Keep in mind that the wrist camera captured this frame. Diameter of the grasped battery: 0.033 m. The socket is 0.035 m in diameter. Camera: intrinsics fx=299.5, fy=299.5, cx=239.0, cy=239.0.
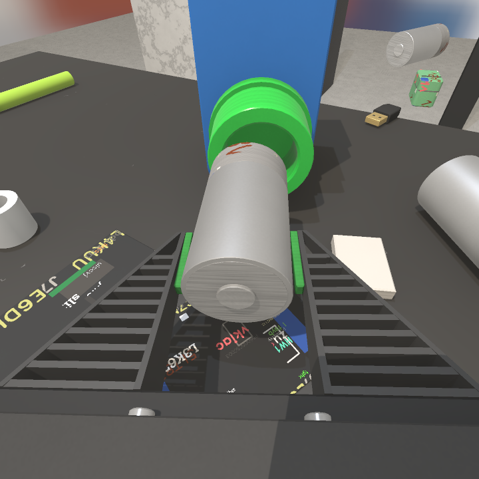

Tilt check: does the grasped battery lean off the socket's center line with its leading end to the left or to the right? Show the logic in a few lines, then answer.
Leading end at [248, 177]
50 mm back along its center line: [239, 265]
If it were straight, that would be at [245, 267]
The difference has a component of 6.5 px to the left
At about 3.14 px/mm, that's 6.5 / 3.14 = 2.1 mm
Its tail end leans asin(2.1 / 50) = 2° that way, so its leading end points to the right
So: right
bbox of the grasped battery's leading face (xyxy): [210, 142, 286, 206]
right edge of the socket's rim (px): [297, 160]
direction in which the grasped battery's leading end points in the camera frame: [0.08, -0.71, 0.70]
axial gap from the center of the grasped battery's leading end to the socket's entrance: 14.6 mm
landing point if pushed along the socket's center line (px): [249, 159]
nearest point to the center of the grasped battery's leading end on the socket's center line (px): [260, 178]
